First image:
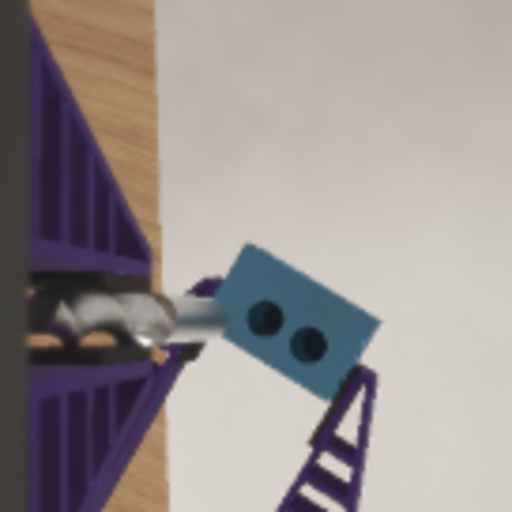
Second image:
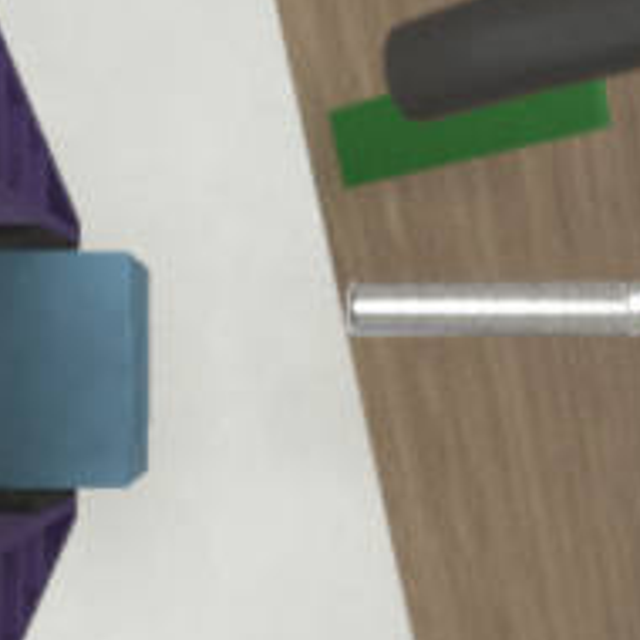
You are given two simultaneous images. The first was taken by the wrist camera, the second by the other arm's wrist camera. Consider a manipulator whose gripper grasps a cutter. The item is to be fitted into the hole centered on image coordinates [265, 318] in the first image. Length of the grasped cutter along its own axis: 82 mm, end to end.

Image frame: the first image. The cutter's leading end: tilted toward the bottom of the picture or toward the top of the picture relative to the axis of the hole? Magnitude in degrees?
0.0°
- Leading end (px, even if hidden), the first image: [208, 318]
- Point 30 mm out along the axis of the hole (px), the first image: [237, 318]
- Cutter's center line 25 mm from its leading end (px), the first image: [172, 318]
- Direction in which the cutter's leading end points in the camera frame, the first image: [0.13, 0.01, 0.99]
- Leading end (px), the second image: [348, 307]
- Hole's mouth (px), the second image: [139, 341]
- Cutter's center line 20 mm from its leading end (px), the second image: [494, 308]
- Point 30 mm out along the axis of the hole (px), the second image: [350, 342]
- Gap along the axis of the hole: 29.4 mm
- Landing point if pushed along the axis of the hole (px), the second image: [136, 307]
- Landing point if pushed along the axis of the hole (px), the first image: [239, 318]
